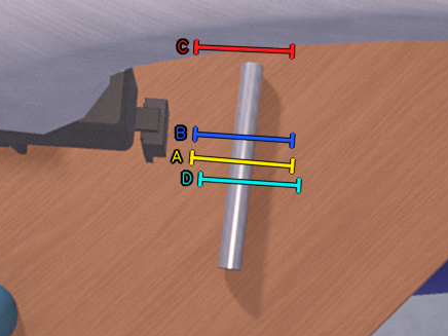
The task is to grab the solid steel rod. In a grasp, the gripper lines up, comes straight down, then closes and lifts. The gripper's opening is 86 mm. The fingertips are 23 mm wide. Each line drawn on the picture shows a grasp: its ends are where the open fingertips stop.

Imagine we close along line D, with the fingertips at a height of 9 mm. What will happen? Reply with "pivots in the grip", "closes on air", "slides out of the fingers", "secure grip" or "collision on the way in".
secure grip
